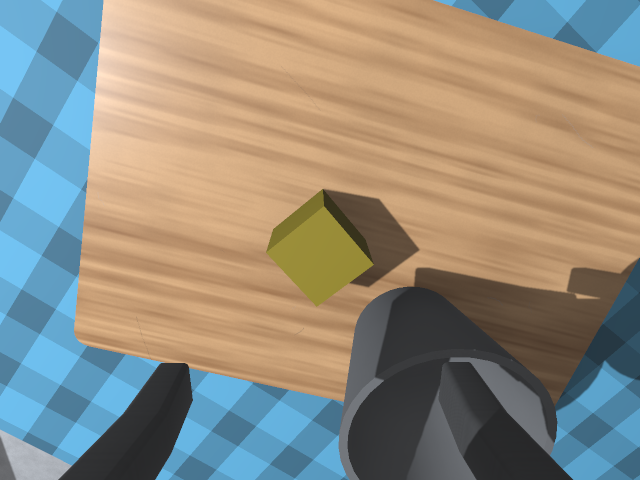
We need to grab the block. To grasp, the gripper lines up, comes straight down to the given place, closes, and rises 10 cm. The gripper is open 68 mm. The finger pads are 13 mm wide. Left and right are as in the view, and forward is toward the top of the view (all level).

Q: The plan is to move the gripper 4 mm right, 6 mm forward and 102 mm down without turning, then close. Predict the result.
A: It's held firmly, and lifts cleanly.

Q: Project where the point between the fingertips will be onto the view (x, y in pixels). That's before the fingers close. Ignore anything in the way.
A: [324, 238]
